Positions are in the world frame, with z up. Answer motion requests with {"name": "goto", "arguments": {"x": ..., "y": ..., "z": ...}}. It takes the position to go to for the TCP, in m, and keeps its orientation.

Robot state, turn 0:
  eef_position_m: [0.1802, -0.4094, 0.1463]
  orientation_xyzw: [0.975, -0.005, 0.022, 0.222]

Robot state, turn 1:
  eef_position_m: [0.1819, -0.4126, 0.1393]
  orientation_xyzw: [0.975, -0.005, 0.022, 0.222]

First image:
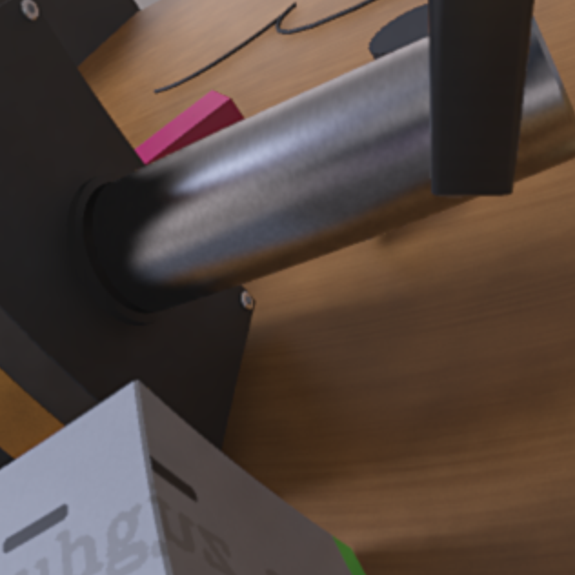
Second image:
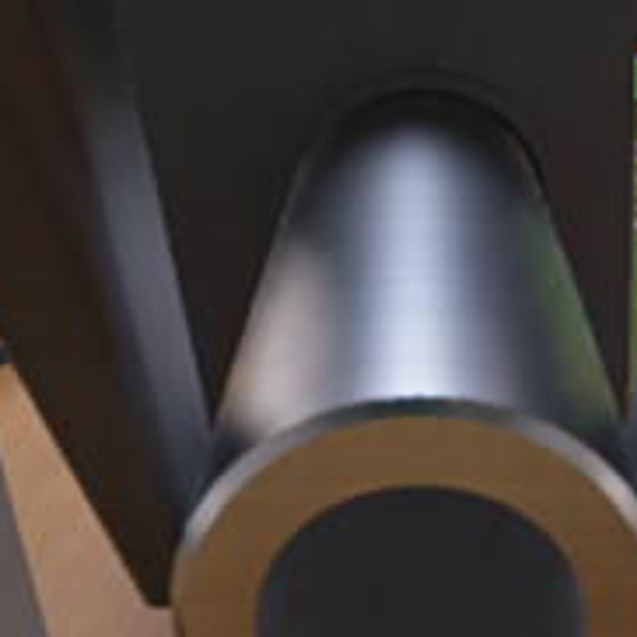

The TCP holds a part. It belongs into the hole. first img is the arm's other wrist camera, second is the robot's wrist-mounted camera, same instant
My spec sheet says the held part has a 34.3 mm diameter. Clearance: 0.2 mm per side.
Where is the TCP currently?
[0.1819, -0.4126, 0.1393]
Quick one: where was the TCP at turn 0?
[0.1802, -0.4094, 0.1463]
